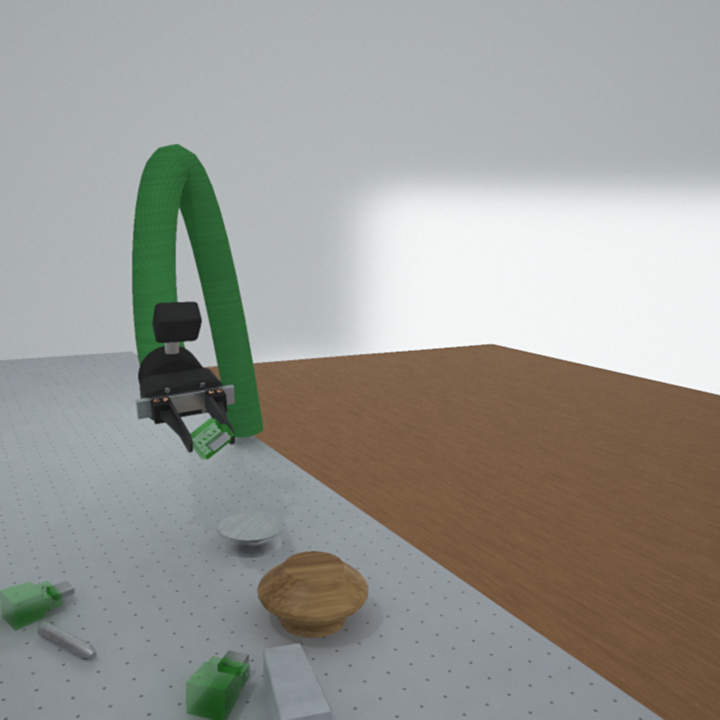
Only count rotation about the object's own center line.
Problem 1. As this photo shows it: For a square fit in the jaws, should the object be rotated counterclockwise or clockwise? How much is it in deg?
Clockwise, 28°
